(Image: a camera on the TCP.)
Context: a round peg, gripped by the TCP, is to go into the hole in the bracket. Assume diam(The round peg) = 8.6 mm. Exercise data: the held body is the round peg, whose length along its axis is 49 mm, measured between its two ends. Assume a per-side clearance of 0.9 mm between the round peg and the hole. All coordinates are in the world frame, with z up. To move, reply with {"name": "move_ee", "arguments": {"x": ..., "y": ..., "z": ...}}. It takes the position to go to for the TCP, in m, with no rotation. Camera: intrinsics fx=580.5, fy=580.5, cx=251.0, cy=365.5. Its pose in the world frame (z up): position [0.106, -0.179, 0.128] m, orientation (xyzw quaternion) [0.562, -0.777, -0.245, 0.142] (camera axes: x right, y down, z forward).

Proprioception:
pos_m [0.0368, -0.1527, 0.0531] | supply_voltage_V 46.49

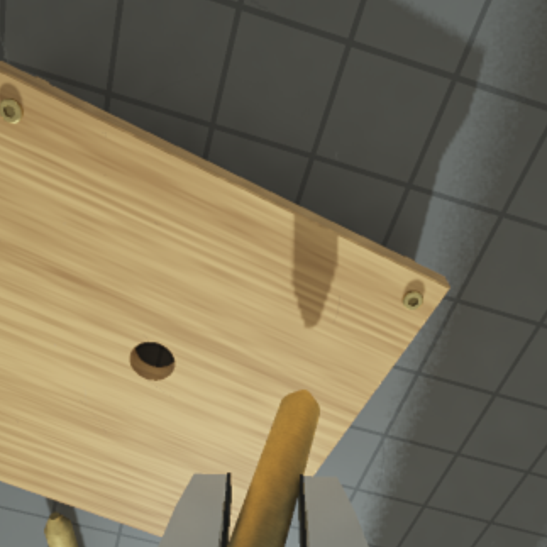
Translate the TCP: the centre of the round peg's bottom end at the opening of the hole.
{"name": "move_ee", "arguments": {"x": 0.0509, "y": -0.1216, "z": 0.0461}}
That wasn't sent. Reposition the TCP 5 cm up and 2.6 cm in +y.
{"name": "move_ee", "arguments": {"x": 0.0368, "y": -0.1267, "z": 0.1031}}
